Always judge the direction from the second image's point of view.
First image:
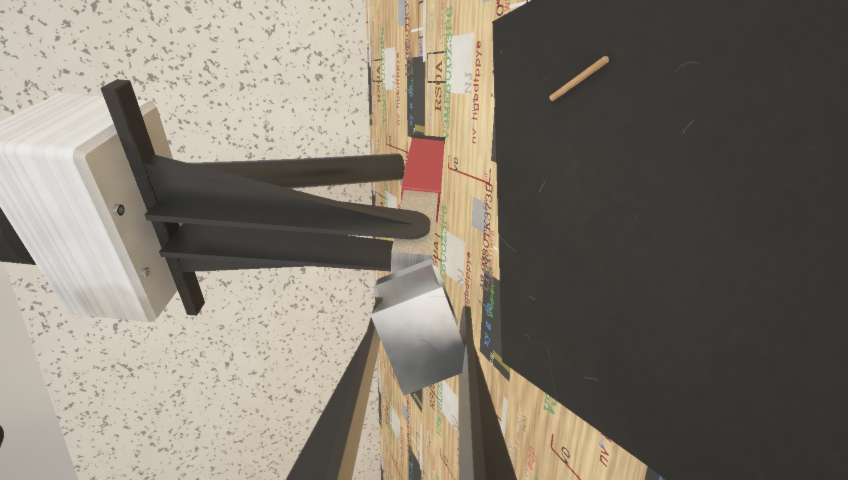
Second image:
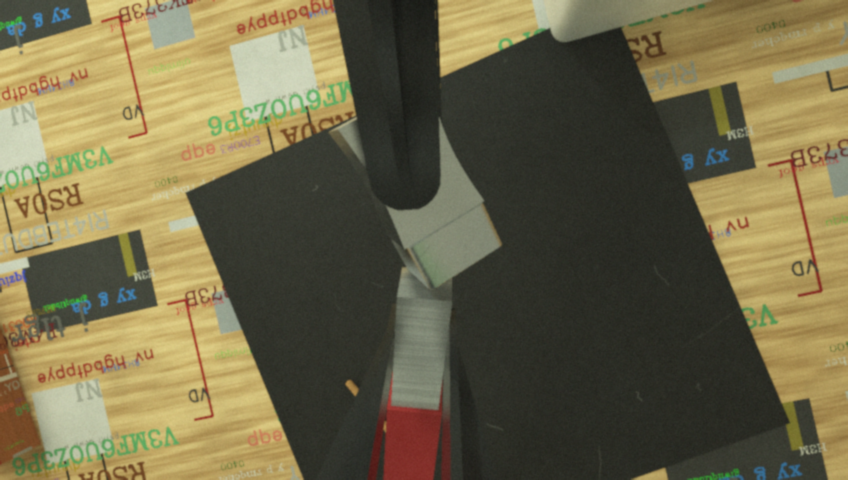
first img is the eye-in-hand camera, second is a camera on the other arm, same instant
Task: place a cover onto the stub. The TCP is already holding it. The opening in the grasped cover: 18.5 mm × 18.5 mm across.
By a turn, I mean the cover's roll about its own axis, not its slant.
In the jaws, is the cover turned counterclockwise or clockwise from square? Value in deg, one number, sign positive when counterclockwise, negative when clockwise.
+26
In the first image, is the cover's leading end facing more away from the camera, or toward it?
away
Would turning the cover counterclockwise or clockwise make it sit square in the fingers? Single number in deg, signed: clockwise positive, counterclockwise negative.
+26
